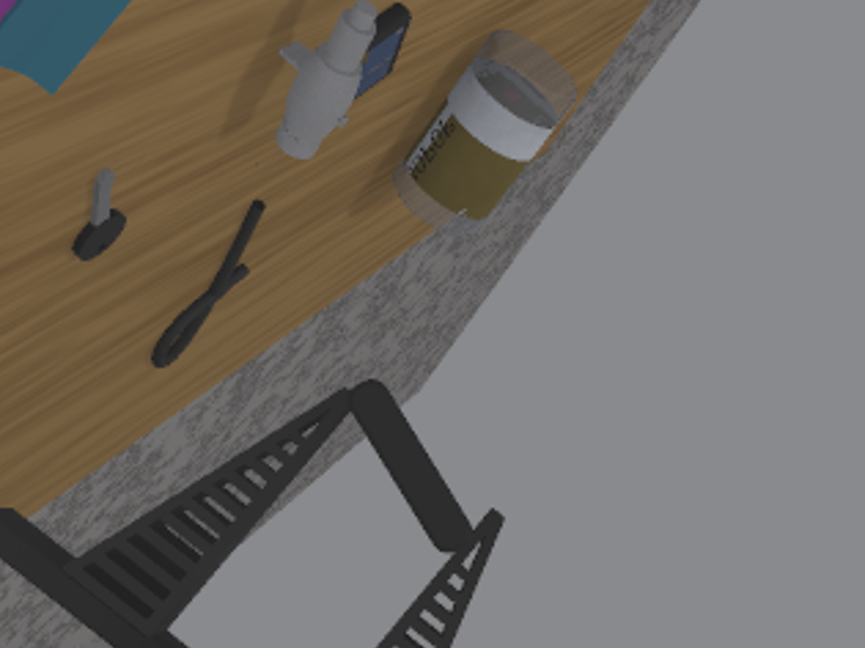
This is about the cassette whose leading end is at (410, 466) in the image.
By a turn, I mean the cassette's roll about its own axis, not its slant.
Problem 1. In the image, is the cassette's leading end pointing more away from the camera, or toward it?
toward
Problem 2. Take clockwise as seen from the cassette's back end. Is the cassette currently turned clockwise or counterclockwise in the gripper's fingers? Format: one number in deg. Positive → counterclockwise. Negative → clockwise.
19
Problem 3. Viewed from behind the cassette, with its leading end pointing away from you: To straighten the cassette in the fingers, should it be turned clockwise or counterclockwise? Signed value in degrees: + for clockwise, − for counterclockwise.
19
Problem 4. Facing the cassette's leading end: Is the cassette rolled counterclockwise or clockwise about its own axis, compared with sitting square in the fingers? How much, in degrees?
clockwise, 19 degrees
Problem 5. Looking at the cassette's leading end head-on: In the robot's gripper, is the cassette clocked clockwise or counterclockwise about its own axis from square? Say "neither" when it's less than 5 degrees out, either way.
clockwise
